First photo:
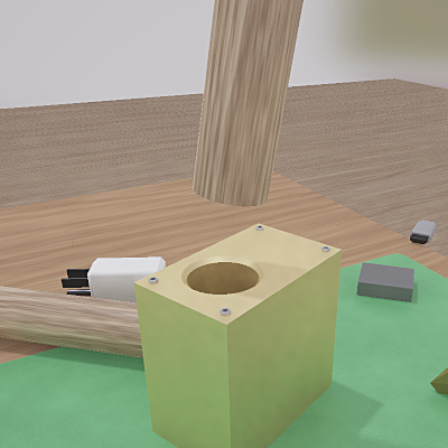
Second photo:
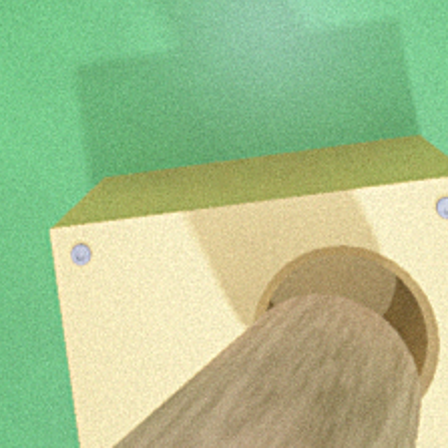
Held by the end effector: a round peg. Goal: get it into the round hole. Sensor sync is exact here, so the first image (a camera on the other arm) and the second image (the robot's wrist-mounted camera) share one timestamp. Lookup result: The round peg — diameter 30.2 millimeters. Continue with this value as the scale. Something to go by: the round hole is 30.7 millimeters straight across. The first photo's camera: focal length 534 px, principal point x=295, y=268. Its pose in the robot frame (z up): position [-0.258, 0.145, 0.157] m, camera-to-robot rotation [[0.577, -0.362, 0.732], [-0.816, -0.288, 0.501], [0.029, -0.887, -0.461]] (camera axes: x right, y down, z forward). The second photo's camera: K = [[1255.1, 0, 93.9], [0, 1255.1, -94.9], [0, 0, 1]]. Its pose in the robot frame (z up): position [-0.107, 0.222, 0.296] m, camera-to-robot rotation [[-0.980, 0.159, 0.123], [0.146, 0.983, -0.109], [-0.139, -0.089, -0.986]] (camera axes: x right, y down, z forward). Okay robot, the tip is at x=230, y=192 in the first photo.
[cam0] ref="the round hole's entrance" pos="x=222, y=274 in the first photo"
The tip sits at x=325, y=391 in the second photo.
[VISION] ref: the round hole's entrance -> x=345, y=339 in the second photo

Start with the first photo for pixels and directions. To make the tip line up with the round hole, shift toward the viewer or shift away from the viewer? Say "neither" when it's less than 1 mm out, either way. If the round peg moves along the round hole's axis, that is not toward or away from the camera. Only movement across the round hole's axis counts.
Toward
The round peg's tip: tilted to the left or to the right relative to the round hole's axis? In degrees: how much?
Left, 10°
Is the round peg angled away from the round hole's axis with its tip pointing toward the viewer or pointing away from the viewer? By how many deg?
Toward, 1°
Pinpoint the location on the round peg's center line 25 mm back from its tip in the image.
x=239, y=130
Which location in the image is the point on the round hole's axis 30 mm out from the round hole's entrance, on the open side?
x=220, y=207
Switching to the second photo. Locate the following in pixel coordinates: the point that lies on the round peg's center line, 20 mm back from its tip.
x=311, y=417
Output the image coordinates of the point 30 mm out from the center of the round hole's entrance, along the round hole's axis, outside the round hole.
x=355, y=385
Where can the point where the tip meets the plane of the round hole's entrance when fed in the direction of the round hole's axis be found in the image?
x=317, y=336
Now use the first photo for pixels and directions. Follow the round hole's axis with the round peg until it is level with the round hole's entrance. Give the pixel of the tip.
x=232, y=270
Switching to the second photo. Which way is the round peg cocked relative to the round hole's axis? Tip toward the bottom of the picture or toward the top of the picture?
Down
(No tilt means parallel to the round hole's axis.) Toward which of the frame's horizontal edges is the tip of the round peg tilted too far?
Toward the bottom edge
